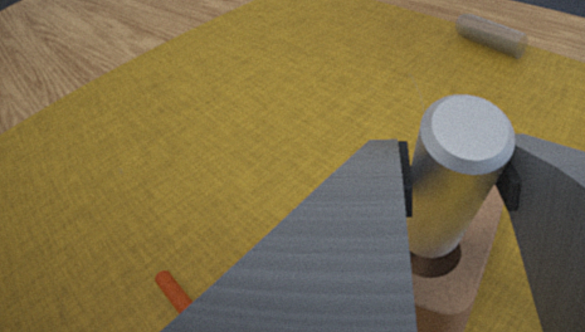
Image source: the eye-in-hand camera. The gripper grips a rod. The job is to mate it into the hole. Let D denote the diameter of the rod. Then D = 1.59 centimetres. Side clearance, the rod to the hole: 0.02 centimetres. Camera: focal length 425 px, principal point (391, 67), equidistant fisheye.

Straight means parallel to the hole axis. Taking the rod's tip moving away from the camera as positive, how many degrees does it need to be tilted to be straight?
-14°
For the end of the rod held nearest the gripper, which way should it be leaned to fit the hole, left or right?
left
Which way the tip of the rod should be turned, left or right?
It should be turned to the right.
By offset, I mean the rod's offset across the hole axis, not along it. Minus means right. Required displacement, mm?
-1 mm
